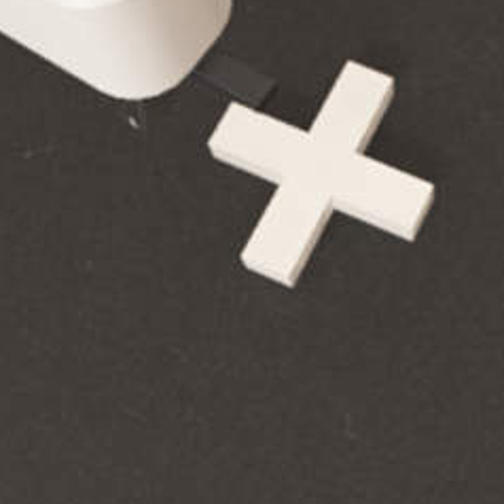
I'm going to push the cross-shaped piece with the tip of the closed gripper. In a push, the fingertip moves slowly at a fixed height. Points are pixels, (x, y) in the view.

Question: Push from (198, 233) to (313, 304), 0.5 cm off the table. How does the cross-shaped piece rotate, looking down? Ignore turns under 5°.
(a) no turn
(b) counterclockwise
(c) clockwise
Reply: b
